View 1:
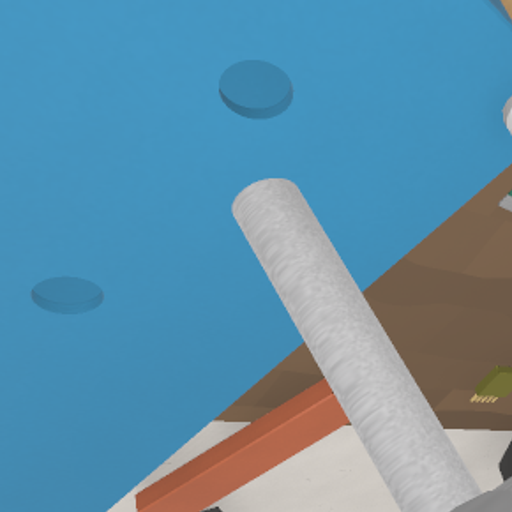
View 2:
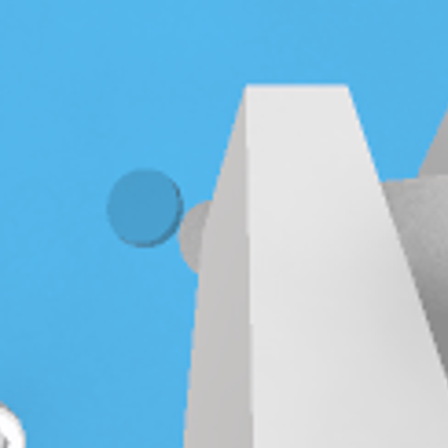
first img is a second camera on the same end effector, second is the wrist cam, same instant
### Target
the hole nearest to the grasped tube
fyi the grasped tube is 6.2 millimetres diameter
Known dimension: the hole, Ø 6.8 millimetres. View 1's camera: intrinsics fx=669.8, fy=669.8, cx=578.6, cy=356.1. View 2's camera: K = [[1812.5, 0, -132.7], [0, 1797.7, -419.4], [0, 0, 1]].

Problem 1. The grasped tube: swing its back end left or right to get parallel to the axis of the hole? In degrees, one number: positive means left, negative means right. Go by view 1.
13
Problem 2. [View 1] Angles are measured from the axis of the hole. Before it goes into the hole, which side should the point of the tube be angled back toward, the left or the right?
It should be angled back toward the right.
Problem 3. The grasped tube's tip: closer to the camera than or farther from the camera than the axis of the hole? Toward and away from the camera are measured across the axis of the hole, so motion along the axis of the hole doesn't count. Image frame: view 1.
Farther
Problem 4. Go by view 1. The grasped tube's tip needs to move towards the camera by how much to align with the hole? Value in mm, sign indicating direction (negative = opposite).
1.9
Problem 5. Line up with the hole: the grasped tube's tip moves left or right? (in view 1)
Right
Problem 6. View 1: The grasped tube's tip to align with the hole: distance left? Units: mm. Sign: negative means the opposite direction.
-1.6
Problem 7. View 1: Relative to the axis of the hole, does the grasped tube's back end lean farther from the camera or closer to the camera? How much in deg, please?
Farther, 8°
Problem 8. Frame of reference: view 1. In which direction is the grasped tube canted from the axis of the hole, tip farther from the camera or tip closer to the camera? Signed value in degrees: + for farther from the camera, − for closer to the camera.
-8
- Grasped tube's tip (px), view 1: (266, 202)
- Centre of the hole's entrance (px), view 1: (256, 90)
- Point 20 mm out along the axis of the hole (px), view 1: (294, 236)
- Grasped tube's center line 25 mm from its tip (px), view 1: (397, 425)
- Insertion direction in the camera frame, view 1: [-0.38, -0.81, 0.45]
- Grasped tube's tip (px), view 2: (217, 240)
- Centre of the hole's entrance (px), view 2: (145, 208)
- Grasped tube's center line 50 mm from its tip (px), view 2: (376, 242)
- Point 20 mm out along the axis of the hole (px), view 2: (211, 270)
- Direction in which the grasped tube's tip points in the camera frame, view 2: [0.01, 0.34, 0.94]
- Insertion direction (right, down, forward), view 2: [-0.10, 0.10, 0.99]
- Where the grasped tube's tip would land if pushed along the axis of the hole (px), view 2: (171, 200)
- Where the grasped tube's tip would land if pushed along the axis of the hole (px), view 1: (244, 108)
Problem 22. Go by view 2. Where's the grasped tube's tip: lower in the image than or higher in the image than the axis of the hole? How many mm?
Higher, 0.6 mm
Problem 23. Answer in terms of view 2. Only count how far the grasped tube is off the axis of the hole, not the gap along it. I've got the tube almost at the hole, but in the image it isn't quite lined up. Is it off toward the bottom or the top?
top
